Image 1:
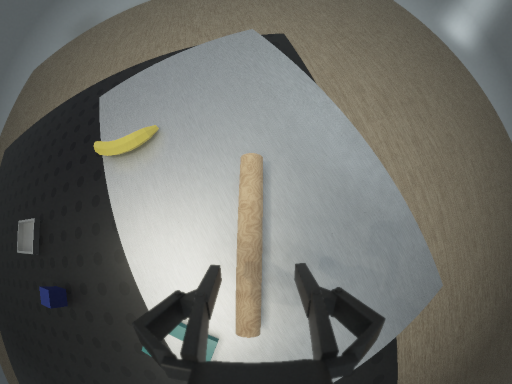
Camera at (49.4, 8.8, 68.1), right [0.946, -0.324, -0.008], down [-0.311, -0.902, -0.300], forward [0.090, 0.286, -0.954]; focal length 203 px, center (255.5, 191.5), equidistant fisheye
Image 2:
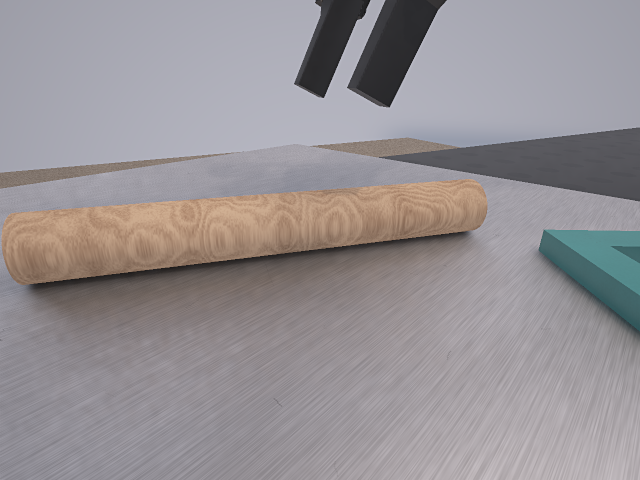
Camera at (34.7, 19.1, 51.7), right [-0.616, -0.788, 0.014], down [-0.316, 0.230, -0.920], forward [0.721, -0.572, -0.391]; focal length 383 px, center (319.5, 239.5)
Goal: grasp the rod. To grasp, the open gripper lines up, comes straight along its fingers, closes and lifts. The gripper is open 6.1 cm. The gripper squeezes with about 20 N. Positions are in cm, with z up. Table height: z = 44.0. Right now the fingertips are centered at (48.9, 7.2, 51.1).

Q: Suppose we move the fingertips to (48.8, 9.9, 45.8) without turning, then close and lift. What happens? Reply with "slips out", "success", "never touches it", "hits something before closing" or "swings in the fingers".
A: success
